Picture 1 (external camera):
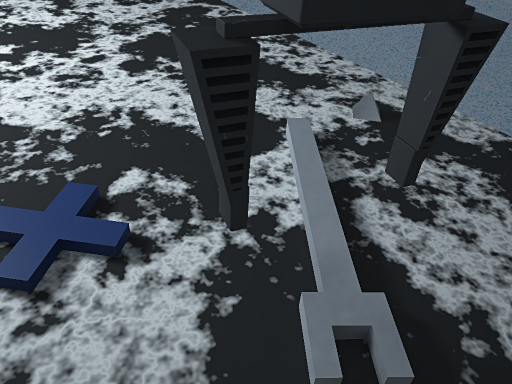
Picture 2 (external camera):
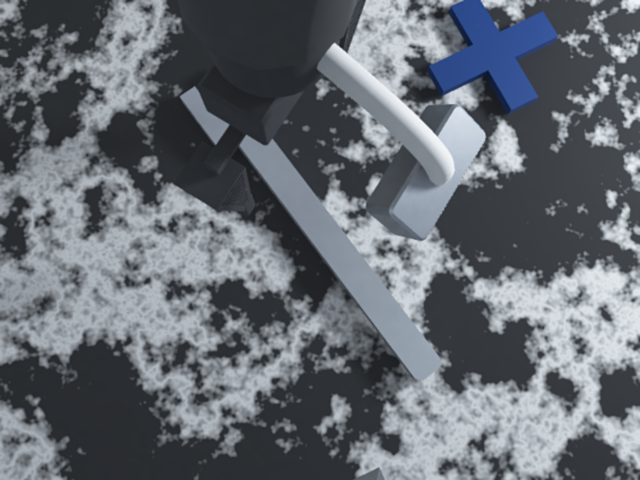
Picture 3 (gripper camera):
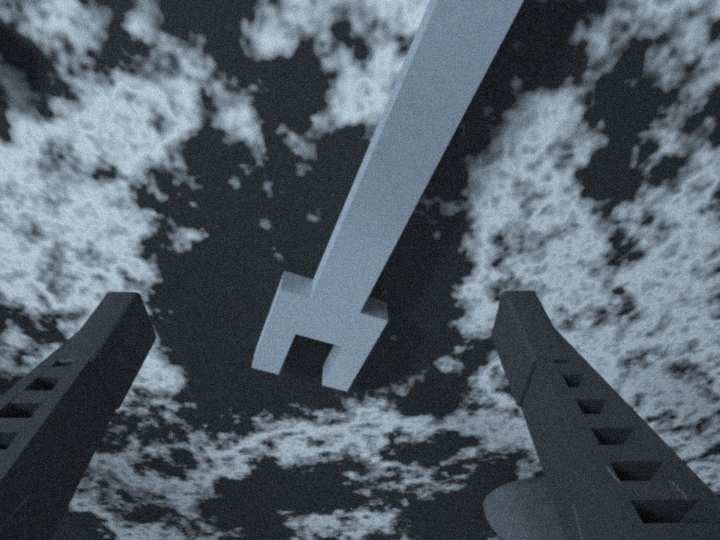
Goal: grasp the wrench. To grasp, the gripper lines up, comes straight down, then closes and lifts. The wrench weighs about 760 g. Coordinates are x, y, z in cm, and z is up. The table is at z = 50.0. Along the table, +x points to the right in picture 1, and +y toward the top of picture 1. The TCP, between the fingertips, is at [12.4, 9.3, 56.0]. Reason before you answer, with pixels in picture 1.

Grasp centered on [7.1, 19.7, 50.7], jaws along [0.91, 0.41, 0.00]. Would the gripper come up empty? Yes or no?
Open fingertips: [178, 179] and [290, 156]
Their height above the table: 0.7 cm
Way in: a finger hits the wrench at [297, 156].
Answer: Yes
